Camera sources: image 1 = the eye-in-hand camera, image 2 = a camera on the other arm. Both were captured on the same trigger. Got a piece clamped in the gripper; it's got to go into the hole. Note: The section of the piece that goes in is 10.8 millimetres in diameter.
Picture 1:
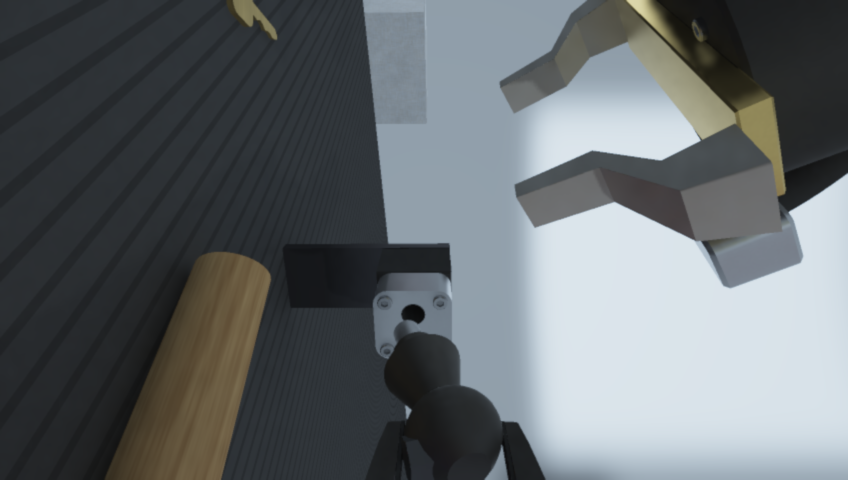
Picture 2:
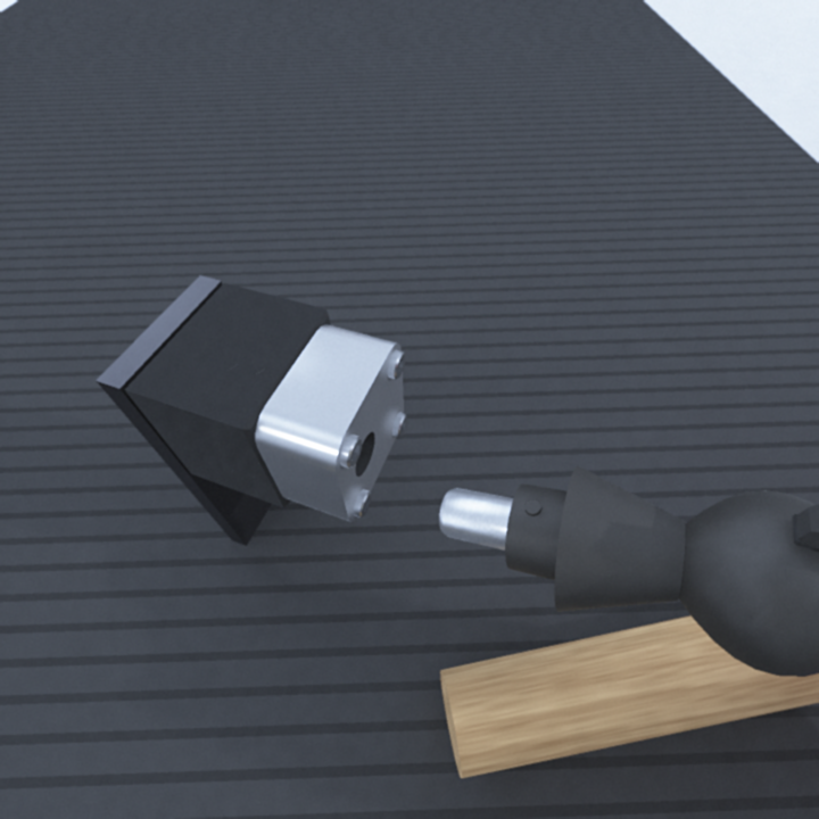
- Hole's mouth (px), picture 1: x=413, y=314
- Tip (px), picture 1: x=405, y=330
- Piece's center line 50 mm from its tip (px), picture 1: x=444, y=415
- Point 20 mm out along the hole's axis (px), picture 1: x=411, y=339
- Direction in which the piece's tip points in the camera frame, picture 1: [-0.29, -0.34, 0.90]
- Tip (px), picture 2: x=448, y=511
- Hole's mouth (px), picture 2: x=365, y=454
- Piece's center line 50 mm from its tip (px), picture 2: x=711, y=566
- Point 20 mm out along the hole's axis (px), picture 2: x=446, y=480
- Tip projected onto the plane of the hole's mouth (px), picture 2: x=355, y=479
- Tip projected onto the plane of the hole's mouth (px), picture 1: x=408, y=303
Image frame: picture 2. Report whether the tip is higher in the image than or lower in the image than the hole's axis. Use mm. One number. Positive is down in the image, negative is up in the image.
6
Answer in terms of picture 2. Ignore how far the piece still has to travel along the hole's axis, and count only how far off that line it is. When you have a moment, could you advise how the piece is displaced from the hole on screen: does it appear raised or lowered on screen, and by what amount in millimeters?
Lowered, 6 mm
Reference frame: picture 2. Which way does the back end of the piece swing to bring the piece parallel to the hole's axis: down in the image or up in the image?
Down
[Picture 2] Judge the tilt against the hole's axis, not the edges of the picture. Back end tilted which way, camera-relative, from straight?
Toward the camera.
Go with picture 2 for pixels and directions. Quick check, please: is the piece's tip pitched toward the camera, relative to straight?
No
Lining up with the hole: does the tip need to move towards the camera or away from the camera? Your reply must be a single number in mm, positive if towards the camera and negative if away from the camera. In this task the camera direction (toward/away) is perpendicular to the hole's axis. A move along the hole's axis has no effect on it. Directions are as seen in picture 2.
-1
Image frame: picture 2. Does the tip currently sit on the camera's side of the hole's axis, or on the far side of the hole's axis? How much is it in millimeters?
Camera's side, 1 mm
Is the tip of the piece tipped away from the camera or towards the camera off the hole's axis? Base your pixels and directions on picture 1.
Away
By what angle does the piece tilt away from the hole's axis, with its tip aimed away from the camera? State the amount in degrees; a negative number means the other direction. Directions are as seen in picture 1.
2
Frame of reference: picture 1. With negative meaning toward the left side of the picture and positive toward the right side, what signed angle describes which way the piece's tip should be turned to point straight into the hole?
+17°
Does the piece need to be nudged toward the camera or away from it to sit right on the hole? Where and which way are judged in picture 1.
Away from it
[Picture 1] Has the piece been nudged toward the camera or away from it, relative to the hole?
Toward it
